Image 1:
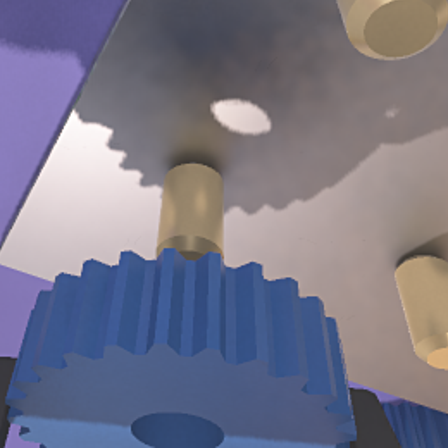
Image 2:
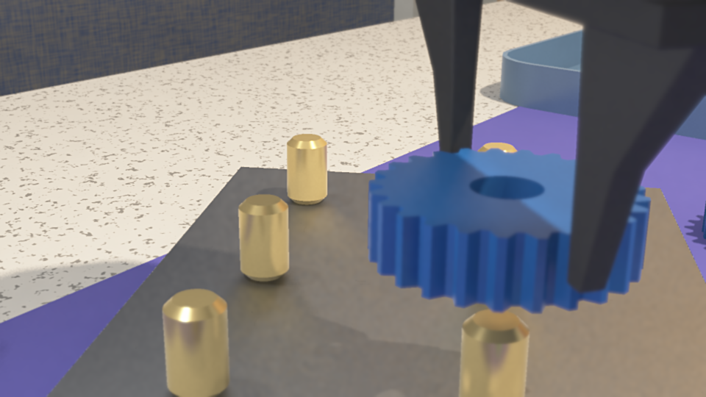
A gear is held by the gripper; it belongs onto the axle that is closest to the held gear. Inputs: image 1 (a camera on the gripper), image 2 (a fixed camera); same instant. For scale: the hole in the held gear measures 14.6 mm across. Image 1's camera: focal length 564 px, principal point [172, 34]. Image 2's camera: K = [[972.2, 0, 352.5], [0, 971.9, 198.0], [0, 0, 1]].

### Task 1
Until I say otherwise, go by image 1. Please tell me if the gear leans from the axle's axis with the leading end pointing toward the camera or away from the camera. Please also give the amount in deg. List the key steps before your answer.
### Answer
Leading end at [182, 341]
10 mm back along its center line: [179, 405]
If it were straight, that would be at [179, 405]
The difference has a component of 0.0 px toward the camera
At about 2.79 px/mm, that's 0.0 / 2.79 = 0.0 mm
Its tail end leans asin(0.0 / 10) = 0° that way
=> 0 degrees
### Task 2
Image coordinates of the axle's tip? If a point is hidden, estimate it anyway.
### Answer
[188, 265]
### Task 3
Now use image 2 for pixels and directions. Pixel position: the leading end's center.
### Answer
[502, 253]
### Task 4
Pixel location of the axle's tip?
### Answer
[496, 319]
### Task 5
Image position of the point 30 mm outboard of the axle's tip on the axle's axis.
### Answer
[505, 180]
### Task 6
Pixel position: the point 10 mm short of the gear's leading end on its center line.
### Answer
[505, 206]
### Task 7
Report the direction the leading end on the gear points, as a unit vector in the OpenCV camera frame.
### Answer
[-0.01, 0.94, 0.33]
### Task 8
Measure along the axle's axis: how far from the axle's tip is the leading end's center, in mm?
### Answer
14.7 mm
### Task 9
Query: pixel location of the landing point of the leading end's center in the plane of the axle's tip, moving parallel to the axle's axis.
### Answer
[498, 320]
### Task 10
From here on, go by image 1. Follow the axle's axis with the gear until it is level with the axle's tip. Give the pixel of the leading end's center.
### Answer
[187, 266]
